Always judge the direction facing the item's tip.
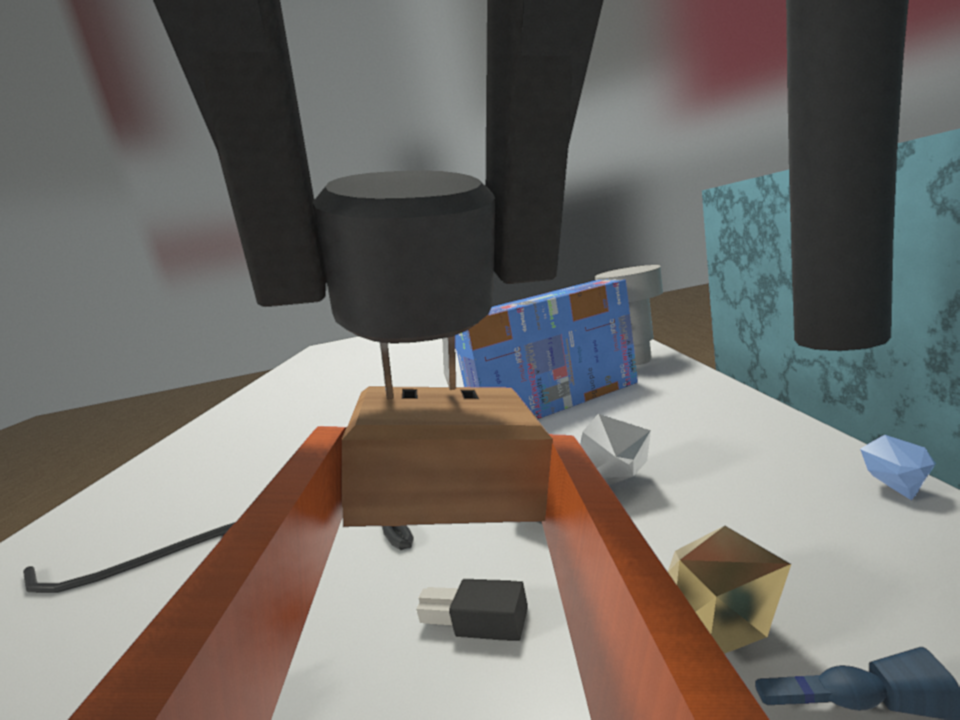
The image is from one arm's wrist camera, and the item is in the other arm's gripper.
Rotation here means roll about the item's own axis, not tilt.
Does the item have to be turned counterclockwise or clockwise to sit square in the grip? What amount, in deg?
0 degrees

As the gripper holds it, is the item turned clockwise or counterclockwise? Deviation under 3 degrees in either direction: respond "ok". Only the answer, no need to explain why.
ok

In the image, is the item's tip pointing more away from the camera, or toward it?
Away
